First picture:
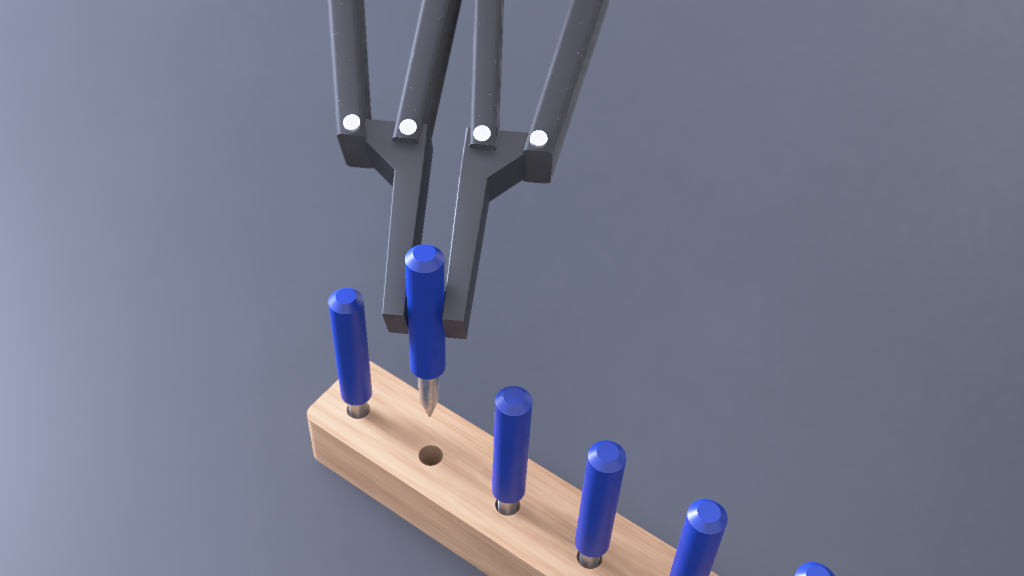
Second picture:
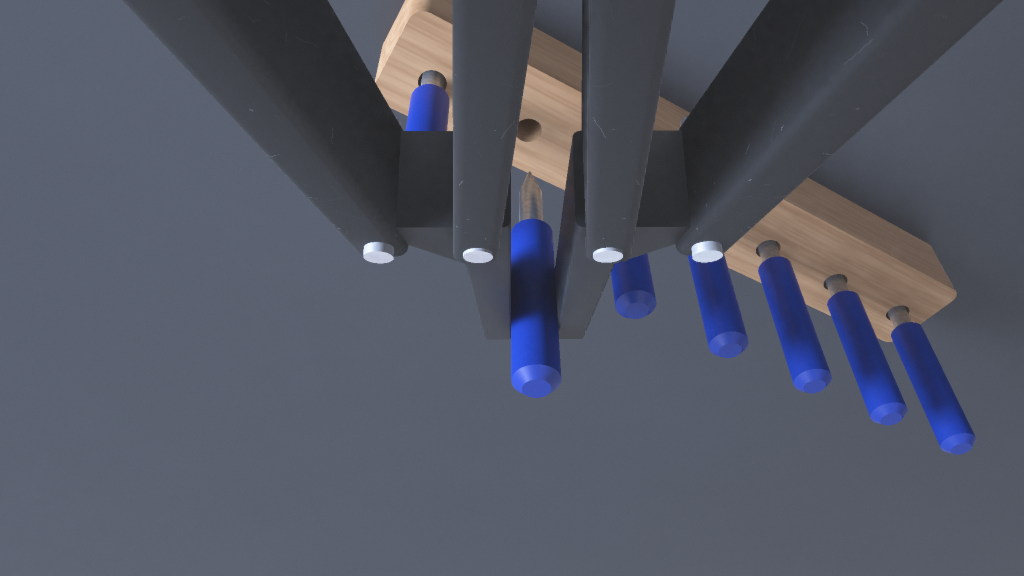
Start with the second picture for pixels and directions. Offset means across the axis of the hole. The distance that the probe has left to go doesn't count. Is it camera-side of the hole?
Yes.

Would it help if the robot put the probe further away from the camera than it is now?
Yes

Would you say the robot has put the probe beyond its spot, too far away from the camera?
No
